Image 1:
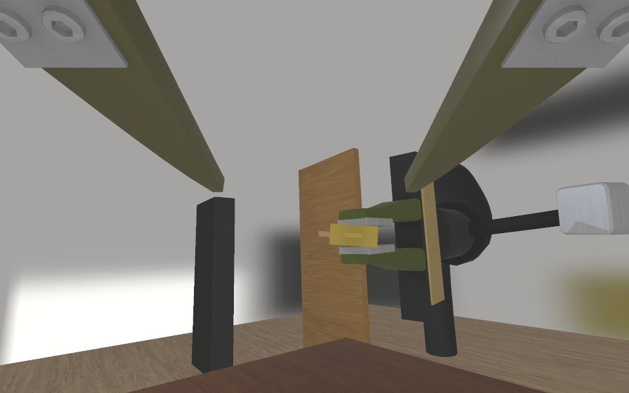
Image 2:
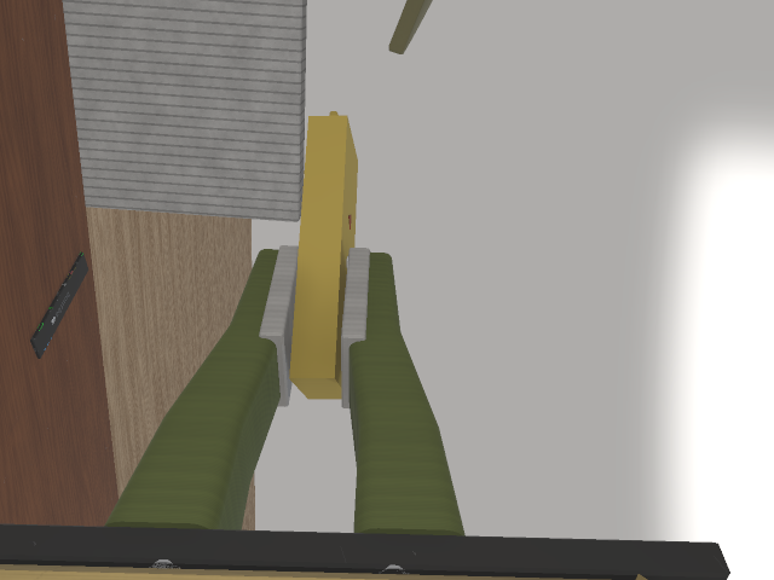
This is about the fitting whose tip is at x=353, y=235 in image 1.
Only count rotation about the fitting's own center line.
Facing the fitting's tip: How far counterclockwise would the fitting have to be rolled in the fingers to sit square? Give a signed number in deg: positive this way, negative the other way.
6
